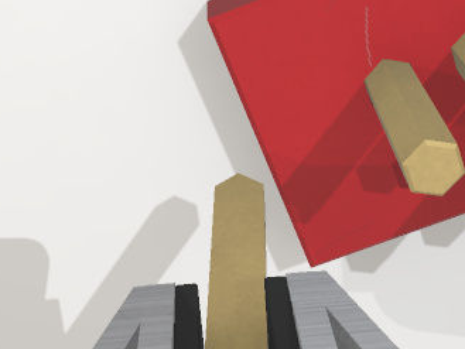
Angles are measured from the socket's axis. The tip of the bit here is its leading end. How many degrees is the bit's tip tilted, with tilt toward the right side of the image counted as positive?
4°
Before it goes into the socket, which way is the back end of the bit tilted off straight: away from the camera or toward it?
The back end is tilted 4° away from the camera.
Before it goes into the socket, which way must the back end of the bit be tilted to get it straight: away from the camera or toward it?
The back end must be tilted 4° toward the camera.
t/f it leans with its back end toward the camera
false
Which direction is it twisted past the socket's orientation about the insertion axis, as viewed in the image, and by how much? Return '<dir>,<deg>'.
clockwise,18
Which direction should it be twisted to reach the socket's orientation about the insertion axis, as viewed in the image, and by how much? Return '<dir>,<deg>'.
counterclockwise,18
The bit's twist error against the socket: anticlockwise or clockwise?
The twist error is clockwise.
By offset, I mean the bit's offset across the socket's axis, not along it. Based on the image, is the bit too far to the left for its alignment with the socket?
Yes
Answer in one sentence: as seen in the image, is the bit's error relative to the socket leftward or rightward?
Its error is leftward.
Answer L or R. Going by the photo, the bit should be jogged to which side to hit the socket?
R
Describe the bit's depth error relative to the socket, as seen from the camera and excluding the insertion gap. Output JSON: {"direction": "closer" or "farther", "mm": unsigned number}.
{"direction": "closer", "mm": 7.4}
